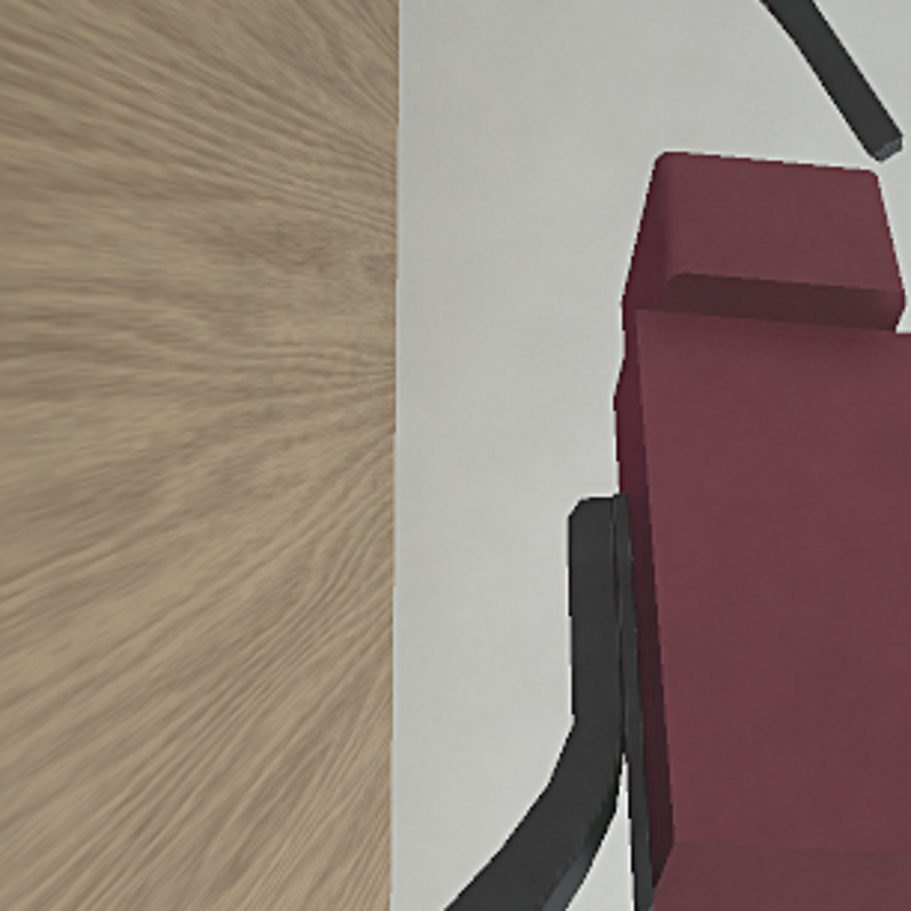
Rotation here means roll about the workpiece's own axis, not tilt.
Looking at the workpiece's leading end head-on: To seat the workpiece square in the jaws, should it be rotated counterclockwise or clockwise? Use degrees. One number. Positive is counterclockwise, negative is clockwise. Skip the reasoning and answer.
-10

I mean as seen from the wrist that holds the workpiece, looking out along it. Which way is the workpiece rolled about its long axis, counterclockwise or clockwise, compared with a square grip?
clockwise
